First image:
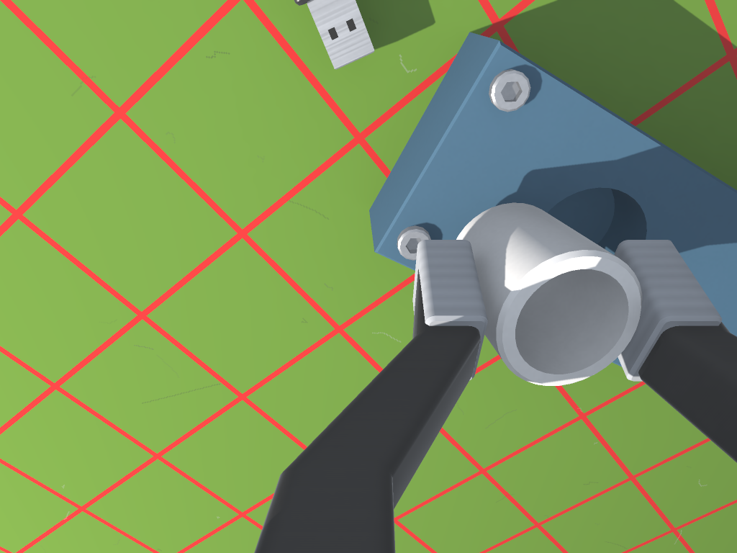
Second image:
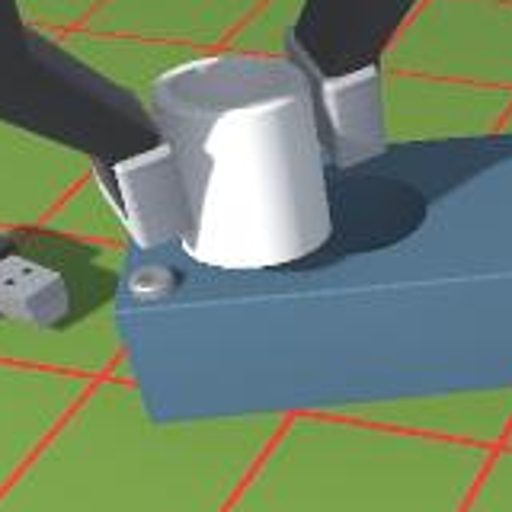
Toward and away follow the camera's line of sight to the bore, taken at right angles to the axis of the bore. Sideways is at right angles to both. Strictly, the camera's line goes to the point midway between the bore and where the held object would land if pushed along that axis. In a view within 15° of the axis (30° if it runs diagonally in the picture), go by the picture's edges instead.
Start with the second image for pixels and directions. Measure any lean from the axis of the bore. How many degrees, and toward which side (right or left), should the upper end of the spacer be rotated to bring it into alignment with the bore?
4° to the left

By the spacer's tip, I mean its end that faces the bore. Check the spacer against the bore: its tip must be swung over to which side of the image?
Right

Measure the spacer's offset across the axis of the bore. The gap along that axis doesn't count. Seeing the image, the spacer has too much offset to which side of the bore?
The left

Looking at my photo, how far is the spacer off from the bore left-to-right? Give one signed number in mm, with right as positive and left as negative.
-15.7 mm

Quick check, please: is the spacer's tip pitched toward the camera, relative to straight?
Yes

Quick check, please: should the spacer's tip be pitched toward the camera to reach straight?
No

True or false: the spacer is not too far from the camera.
True

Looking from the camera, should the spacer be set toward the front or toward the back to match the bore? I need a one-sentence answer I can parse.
It should be set toward the back.

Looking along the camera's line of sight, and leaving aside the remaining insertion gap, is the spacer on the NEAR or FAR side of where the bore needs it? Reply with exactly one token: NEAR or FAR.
NEAR
